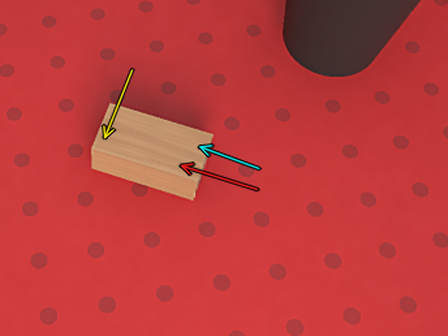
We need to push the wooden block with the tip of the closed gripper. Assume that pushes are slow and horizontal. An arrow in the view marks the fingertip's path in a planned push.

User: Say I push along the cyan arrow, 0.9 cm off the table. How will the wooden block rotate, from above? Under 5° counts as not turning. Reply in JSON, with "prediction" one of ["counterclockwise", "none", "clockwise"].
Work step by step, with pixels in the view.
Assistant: The push goes from (259, 168) to (200, 147).
In the view, it goes mostly left.
The center of mass is at (151, 151).
The push's line passes above the center of mass.
Pushing left, above the center of mass, turns it counterclockwise.
Answer: {"prediction": "counterclockwise"}
